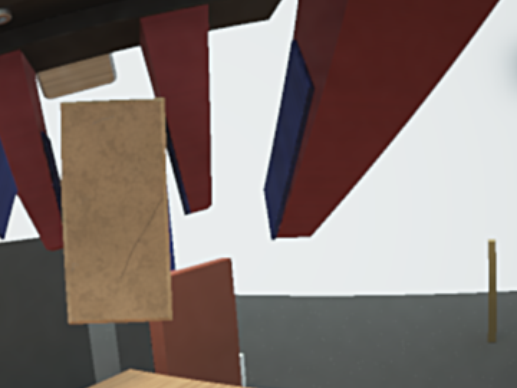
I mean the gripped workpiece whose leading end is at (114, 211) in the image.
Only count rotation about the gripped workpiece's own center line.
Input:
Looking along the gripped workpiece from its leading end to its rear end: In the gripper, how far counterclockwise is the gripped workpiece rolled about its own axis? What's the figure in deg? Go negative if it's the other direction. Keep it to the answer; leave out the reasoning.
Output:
-13
